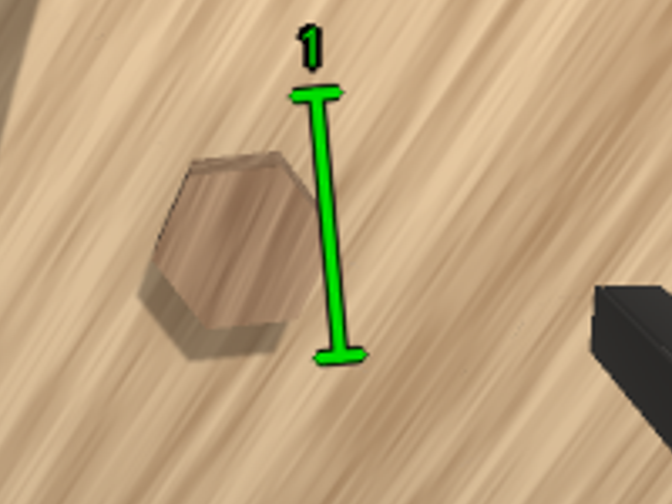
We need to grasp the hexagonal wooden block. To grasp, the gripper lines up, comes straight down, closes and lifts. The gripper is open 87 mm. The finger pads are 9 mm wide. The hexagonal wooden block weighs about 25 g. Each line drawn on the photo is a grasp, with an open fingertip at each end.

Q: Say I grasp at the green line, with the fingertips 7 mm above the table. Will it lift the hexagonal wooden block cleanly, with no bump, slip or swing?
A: No
